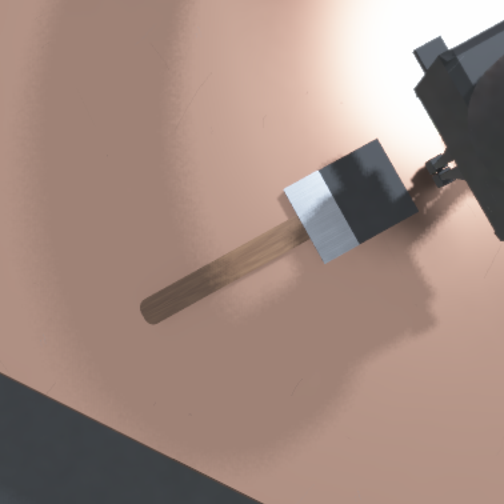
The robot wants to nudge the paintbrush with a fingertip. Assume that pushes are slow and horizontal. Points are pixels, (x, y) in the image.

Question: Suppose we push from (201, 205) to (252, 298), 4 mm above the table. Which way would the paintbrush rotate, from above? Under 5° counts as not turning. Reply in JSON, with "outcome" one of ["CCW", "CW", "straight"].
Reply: {"outcome": "CCW"}
